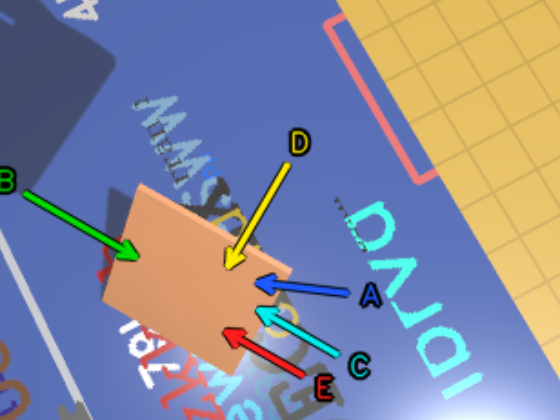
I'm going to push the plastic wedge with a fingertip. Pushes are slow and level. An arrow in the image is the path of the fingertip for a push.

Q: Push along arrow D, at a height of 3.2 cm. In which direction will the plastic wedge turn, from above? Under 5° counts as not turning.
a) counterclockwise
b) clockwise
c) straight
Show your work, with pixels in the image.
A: The push goes from [287, 165] to [228, 265].
In the image, it goes mostly down.
The center of mass is at [199, 274]. Projected to the push's height, it's at [196, 268].
The push's line passes right of the center of mass.
Pushing down, right of the center of mass, turns it clockwise.
Answer: b
